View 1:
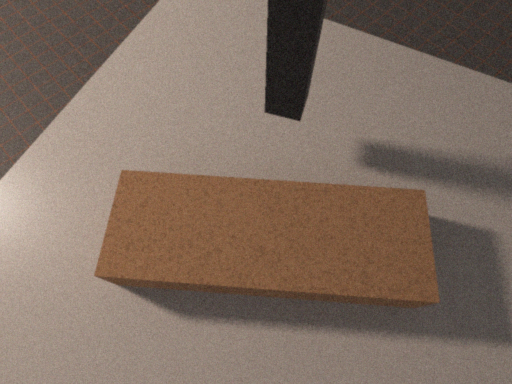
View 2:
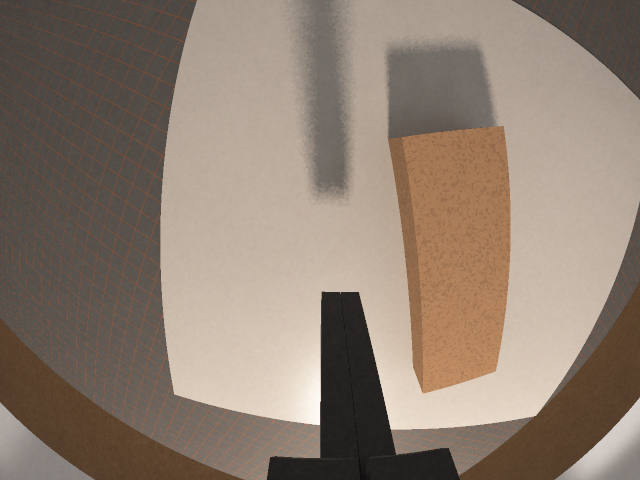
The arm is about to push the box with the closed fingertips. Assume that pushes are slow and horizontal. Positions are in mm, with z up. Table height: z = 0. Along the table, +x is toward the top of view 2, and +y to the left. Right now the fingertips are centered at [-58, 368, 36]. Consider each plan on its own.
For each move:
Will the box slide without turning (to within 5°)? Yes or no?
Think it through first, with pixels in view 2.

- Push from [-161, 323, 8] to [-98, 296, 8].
Center of mass: [457, 272]
Path: [390, 398] to [439, 333]
Looking along the push, its line passes 19 mm right of the center of mass.
Pushing on the right turns it counterclockwise.
Answer: No

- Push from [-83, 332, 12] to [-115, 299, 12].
Center of mass: [457, 272]
Path: [394, 322] to [432, 357]
Looking along the push, its line passes 49 mm right of the center of mass.
Pushing on the right turns it counterclockwise.
Answer: No
